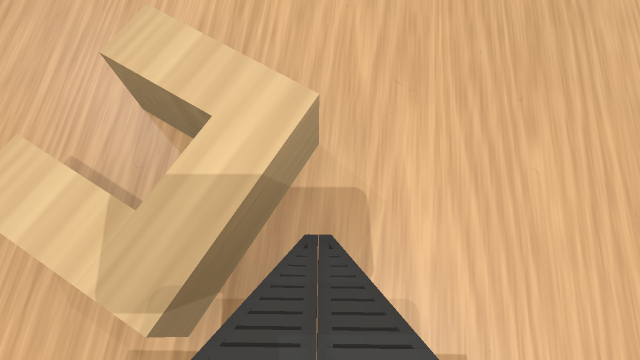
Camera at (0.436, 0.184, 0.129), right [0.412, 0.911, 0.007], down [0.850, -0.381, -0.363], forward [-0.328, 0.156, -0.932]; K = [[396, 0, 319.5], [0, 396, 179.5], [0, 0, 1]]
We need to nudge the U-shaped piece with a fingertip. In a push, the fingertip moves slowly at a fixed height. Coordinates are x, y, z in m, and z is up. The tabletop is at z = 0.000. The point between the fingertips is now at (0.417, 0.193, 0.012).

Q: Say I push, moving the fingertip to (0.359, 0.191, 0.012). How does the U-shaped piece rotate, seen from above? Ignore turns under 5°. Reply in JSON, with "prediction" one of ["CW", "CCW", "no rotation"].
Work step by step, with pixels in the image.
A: The push goes from (317, 257) to (243, 104).
In the image, it goes mostly up.
The center of mass is at (178, 173). Projected to the push's height, it's at (182, 178).
The push's line passes right of the center of mass.
Pushing up, right of the center of mass, turns it counterclockwise.
Answer: {"prediction": "CCW"}

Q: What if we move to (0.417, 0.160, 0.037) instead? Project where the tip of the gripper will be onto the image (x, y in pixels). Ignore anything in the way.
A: (183, 296)

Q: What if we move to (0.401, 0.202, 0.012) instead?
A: (324, 197)

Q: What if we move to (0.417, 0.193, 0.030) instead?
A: (318, 244)
